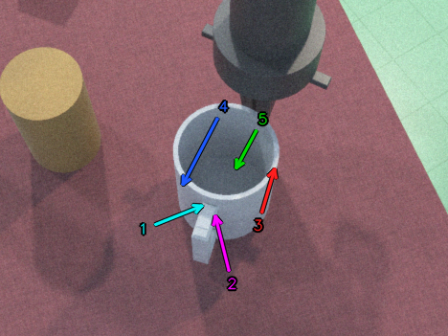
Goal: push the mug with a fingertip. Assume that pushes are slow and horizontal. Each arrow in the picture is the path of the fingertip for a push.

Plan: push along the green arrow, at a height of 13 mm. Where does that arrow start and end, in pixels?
From (256, 131) to (236, 167)

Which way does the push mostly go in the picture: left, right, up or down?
down

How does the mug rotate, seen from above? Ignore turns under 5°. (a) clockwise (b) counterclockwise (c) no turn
c
